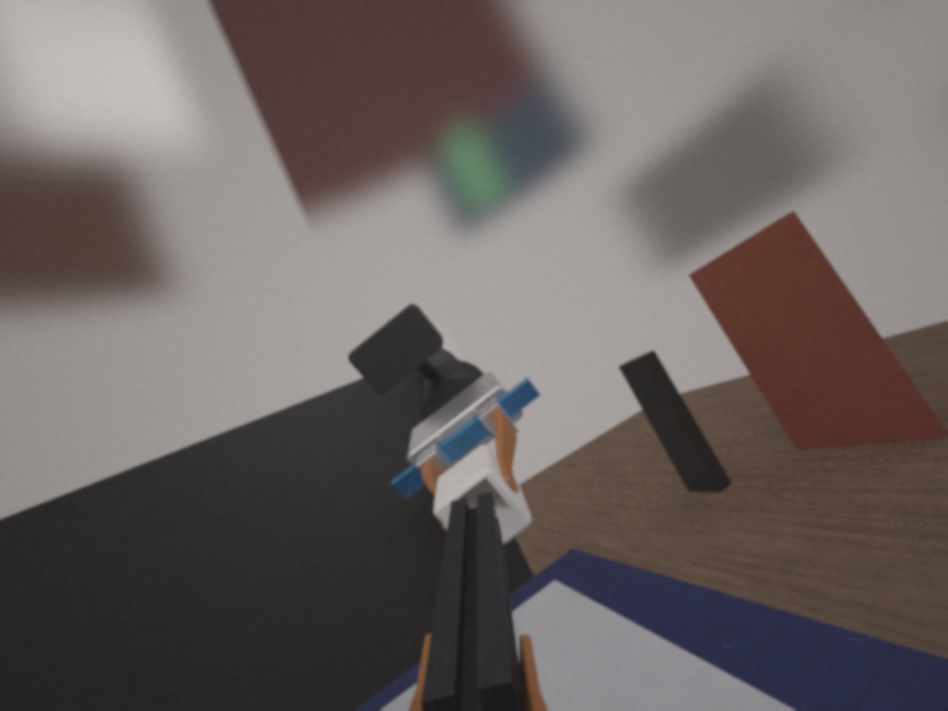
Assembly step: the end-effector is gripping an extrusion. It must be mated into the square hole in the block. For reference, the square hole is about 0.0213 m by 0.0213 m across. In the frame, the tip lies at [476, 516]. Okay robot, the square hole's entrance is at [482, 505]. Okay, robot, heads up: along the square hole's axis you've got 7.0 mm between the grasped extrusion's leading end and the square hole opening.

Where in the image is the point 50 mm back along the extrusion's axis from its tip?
[476, 582]
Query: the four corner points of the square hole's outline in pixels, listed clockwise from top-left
[452, 502], [486, 477], [511, 509], [478, 534]
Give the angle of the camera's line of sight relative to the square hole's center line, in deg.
27°
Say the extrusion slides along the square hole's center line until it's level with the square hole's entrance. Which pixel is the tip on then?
[475, 508]
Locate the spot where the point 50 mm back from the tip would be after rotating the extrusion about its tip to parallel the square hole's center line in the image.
[482, 589]
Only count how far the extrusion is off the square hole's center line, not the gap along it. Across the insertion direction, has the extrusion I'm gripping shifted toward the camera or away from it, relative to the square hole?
It has shifted away from the camera.
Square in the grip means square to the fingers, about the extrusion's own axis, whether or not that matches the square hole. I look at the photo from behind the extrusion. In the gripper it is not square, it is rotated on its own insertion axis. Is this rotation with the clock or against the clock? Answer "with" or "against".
against
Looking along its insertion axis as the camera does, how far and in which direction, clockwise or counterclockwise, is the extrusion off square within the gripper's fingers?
It's 13° counterclockwise off square in the fingers.
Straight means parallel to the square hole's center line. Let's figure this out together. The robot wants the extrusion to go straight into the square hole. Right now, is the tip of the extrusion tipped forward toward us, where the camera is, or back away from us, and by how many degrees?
Back away from us, 3 degrees.
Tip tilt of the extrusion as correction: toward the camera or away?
As correction, the tip should be tilted 3° toward the camera.
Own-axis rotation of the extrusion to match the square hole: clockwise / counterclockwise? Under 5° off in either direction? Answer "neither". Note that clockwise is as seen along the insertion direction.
Counterclockwise
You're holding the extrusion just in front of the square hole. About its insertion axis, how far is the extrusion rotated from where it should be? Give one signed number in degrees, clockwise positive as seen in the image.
+24°
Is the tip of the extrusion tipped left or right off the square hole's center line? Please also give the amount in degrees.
Right, 2°
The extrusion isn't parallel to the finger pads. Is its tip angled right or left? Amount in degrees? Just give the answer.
0°
